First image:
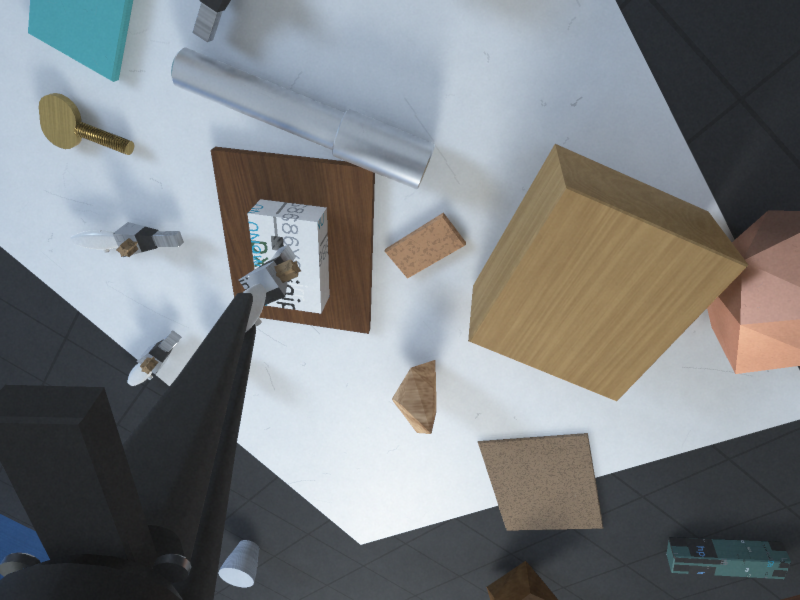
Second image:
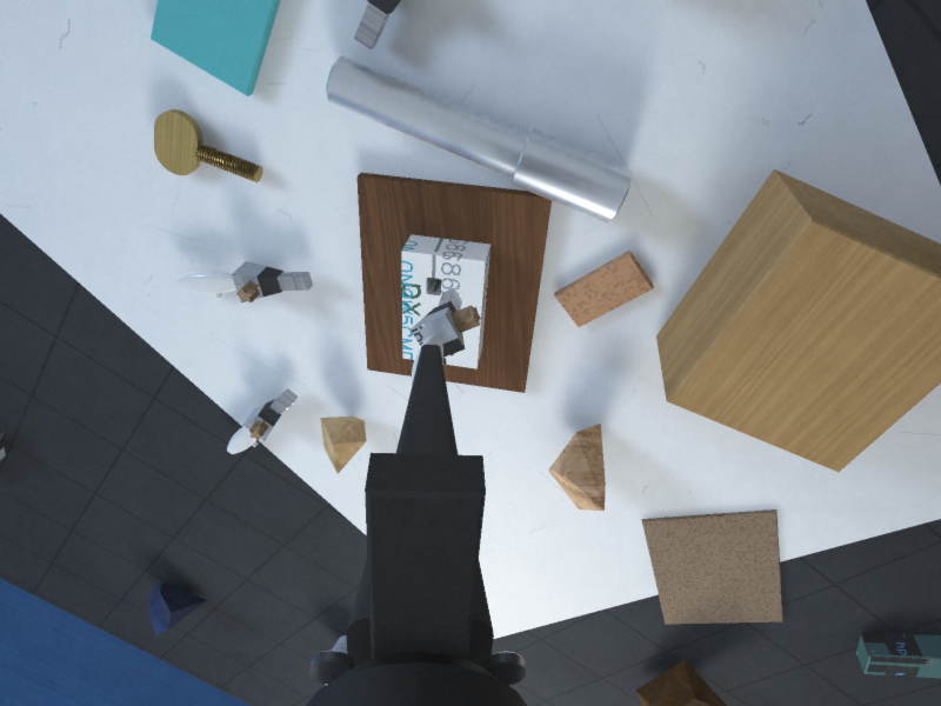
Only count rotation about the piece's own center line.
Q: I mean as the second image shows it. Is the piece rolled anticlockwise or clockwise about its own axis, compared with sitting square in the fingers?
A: anticlockwise
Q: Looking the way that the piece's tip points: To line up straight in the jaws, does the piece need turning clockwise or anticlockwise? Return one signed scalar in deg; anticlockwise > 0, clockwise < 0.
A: -31
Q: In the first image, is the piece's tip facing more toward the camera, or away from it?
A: away
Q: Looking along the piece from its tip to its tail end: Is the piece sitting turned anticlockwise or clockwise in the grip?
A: clockwise
